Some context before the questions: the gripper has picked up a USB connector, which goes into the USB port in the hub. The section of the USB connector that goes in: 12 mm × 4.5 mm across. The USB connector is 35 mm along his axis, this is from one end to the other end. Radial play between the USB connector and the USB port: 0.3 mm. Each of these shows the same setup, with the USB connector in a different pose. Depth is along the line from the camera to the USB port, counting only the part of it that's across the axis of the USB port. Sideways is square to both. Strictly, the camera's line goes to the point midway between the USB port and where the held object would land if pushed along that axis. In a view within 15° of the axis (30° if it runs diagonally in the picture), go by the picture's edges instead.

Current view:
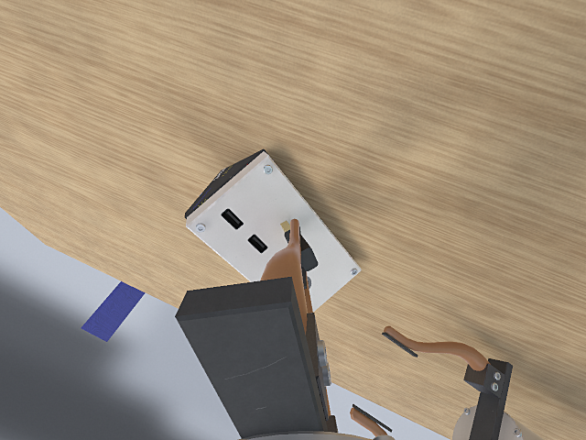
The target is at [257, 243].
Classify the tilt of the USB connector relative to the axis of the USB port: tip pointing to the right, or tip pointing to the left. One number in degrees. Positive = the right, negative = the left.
-1

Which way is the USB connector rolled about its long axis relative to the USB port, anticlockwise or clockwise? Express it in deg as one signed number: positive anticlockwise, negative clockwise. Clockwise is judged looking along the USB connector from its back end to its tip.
-14

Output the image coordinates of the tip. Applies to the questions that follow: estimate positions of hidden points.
[286, 229]

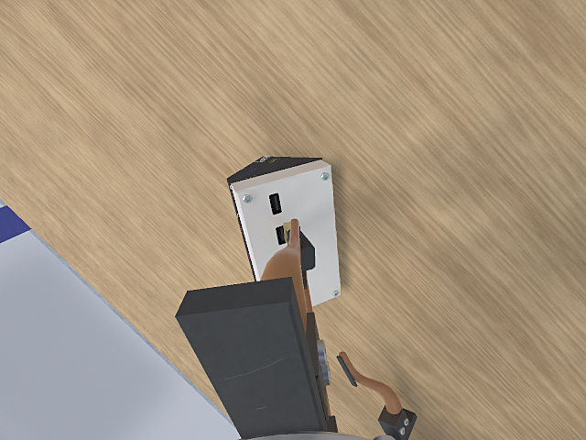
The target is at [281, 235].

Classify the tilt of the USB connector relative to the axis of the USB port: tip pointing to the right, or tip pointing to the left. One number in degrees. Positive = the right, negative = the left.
0

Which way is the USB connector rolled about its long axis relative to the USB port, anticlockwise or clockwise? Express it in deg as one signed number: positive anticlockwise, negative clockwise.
-6

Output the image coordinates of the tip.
[287, 231]
